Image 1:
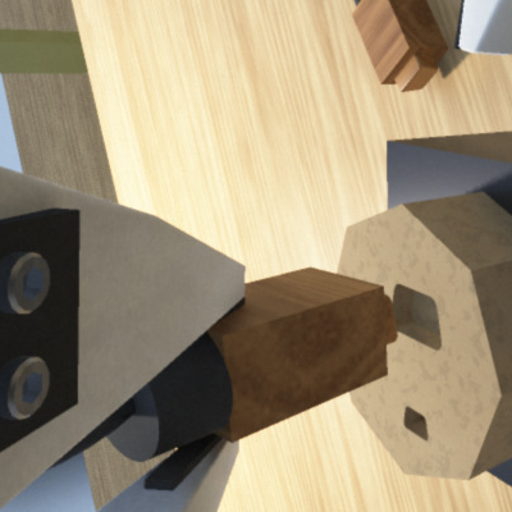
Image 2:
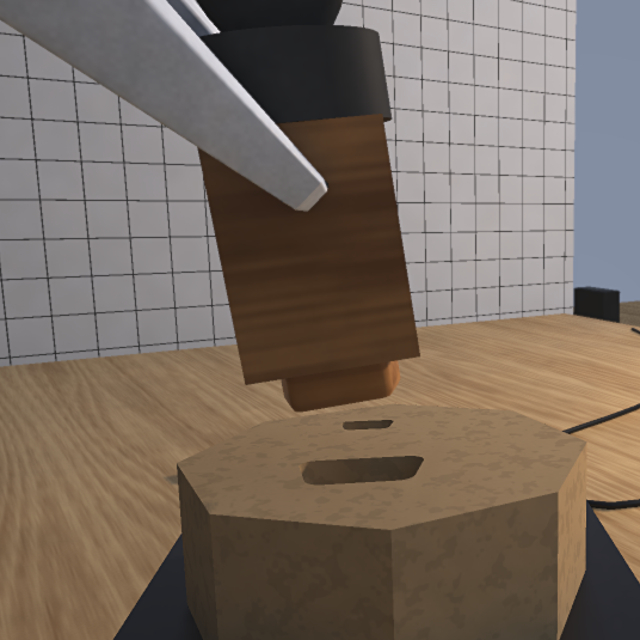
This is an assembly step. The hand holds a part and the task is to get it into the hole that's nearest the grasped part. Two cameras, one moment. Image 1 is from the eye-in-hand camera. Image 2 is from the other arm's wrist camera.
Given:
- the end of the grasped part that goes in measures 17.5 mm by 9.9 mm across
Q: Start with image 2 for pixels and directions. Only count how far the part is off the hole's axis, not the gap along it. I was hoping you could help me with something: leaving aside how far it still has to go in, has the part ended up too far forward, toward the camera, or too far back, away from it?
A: forward
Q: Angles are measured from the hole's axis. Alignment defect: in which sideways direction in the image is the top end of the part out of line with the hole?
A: Left
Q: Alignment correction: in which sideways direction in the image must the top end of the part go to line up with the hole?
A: Right
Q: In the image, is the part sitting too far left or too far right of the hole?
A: Left
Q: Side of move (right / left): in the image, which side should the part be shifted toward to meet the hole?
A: Right
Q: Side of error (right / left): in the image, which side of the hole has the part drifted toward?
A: Left
